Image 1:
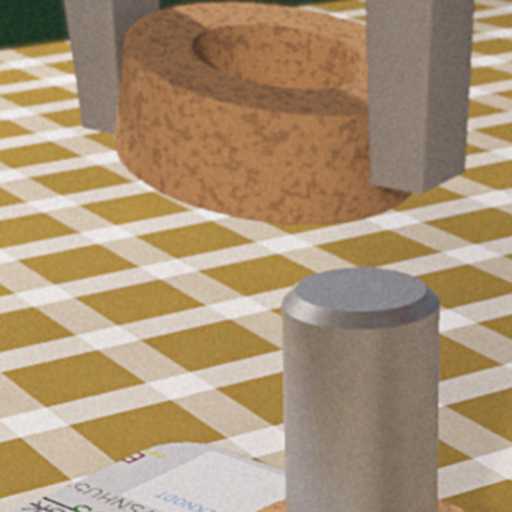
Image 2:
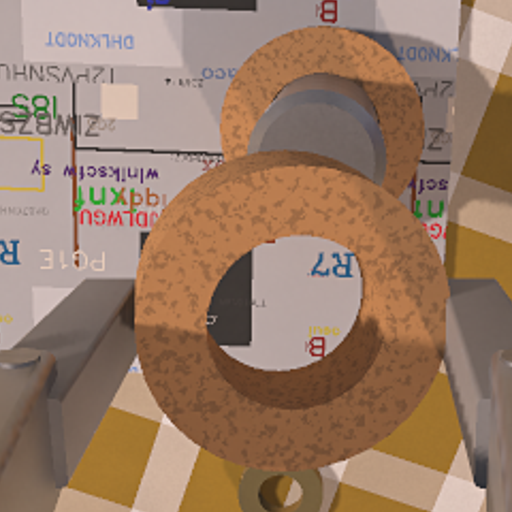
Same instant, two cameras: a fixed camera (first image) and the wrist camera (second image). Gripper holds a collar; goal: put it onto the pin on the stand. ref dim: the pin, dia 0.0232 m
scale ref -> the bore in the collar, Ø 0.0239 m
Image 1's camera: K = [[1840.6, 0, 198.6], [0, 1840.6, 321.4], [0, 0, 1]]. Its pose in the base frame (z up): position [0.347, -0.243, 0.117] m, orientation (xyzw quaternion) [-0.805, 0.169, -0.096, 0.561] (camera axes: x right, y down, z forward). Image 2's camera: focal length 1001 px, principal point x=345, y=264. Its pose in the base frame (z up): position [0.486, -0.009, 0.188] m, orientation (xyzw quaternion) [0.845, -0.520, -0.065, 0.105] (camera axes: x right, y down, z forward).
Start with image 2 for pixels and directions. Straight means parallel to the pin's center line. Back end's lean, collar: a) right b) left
a

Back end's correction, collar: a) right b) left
b

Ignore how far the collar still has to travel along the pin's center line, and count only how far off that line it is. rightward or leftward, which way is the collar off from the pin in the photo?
leftward

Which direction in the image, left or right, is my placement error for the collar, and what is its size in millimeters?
Left, 4.5 mm

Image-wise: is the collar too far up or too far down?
Too far down

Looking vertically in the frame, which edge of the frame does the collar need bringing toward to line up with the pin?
The top edge

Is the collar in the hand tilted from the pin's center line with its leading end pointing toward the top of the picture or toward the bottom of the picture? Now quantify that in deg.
0°

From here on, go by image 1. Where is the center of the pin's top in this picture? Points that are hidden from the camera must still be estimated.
x=360, y=288

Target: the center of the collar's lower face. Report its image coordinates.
x=265, y=159

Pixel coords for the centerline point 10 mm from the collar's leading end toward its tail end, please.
x=275, y=91

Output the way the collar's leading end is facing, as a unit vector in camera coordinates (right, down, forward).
[-0.11, 0.88, 0.47]

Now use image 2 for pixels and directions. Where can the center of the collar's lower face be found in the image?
x=281, y=293

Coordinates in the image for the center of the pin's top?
x=316, y=162

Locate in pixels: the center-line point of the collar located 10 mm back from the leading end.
x=291, y=313

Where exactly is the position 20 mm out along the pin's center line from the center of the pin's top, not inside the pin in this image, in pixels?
x=312, y=182

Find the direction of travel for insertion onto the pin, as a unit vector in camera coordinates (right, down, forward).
[0.00, -0.25, 0.97]

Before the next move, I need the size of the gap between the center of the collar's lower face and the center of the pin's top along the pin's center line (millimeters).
22.6

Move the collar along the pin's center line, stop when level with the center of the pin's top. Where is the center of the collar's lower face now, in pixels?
x=290, y=256

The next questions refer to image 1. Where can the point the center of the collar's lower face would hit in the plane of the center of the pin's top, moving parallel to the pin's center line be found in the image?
x=268, y=313

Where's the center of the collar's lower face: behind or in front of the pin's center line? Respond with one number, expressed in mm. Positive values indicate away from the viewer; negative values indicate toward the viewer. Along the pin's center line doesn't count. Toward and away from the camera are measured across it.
-9.8

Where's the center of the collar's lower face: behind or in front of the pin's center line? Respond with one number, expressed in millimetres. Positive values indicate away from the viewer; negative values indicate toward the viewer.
-9.8

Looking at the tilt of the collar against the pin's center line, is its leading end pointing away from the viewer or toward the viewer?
away

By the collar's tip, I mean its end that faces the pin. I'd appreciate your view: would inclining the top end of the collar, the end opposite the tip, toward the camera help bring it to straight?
No
